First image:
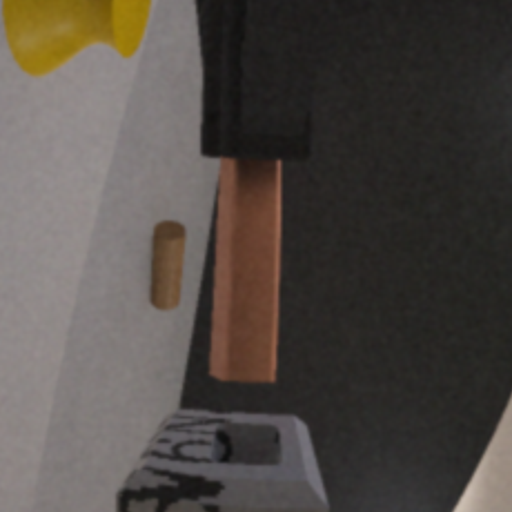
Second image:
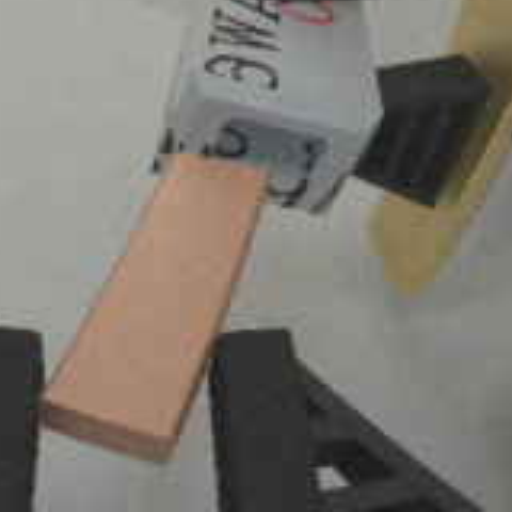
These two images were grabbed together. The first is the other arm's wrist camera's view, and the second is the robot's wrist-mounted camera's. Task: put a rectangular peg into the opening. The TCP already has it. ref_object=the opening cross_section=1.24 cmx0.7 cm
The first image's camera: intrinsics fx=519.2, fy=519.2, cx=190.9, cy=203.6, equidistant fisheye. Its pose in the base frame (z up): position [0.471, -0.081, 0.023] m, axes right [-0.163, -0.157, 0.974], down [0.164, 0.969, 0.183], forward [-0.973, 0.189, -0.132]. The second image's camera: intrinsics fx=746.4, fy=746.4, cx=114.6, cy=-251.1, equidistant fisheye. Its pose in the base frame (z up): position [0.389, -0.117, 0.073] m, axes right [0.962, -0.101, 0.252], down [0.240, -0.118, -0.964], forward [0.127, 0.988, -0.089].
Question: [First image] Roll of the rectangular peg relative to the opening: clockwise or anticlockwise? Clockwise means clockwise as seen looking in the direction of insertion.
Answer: anticlockwise
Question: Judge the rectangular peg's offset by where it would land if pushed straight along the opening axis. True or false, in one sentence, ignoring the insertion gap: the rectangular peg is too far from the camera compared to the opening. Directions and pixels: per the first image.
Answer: True, it is too far from the camera.
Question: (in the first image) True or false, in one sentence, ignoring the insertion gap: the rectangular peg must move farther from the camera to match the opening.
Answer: False, it must not move farther from the camera.
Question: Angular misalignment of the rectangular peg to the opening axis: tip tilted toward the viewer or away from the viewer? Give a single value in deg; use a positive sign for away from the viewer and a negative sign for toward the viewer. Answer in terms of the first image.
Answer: -9.8
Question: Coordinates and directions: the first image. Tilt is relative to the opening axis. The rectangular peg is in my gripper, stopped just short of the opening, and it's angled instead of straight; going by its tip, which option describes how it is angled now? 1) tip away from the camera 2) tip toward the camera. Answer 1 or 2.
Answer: 2
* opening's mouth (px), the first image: [246, 441]
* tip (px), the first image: [239, 377]
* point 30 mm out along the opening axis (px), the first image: [260, 148]
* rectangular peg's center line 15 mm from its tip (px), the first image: [245, 245]
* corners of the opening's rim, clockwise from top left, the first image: [217, 421], [278, 424], [283, 466], [206, 462]
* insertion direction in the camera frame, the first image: [-0.05, 0.99, -0.10]
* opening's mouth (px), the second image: [269, 149]
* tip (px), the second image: [219, 178]
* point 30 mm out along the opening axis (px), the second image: [255, 364]
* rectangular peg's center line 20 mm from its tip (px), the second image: [162, 311]
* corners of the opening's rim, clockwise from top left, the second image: [228, 114], [331, 139], [308, 180], [209, 156]
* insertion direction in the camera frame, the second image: [0.20, -0.19, 0.96]
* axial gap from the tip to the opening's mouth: 5.6 mm
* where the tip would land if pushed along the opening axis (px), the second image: [223, 145]
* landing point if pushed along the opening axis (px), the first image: [236, 425]
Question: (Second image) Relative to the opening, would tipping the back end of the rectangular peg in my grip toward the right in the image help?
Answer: Yes
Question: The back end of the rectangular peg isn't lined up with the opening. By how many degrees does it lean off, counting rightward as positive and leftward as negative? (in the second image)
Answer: -9.5°
